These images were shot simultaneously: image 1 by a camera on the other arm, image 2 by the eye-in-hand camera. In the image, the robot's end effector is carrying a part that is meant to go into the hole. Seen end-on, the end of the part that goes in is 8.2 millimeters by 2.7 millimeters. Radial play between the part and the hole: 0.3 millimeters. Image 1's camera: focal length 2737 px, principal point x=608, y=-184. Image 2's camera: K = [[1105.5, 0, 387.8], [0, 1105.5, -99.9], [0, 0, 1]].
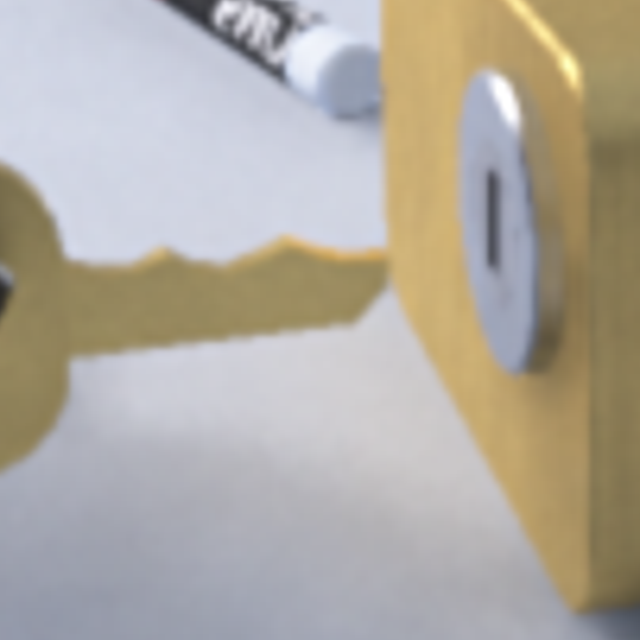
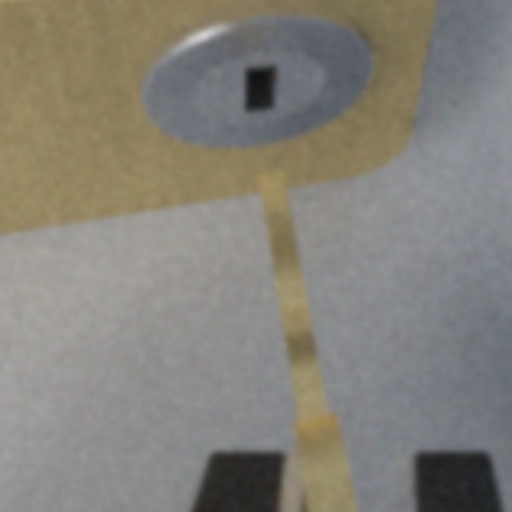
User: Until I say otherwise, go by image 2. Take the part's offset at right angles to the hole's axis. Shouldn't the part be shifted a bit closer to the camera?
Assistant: Yes
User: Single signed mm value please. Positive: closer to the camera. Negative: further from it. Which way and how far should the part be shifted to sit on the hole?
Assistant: 3
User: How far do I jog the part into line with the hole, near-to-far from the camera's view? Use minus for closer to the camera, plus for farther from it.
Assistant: -3 mm
